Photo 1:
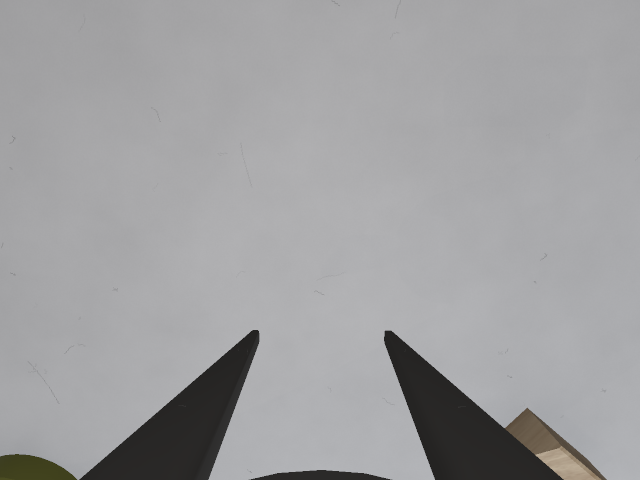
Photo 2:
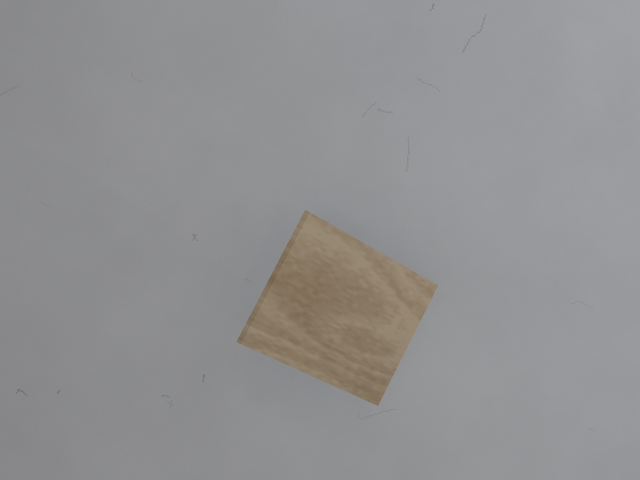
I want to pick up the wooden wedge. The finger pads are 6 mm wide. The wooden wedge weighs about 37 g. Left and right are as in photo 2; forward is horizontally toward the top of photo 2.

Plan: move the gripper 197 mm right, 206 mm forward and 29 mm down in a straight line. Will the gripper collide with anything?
No.
